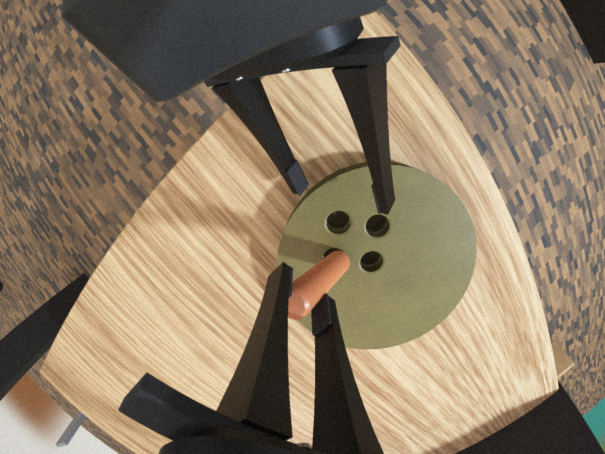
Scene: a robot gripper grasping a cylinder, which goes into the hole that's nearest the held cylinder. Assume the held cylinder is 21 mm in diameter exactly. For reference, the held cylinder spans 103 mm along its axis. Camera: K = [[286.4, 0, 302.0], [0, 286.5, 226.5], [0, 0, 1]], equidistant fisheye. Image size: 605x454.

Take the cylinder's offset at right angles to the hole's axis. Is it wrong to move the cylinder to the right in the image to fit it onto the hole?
Yes
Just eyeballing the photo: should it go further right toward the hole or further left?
It should go further left.
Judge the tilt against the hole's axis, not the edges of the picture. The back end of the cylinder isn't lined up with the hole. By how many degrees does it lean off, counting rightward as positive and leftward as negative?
-17°
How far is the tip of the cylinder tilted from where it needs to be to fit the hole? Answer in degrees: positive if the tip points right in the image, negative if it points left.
+17°
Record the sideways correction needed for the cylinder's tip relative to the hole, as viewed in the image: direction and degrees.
Left, 17°
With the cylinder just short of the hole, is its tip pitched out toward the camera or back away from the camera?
Back away from the camera
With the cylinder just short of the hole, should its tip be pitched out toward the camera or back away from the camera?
Out toward the camera
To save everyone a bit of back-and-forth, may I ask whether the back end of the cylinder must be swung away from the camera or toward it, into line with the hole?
Away
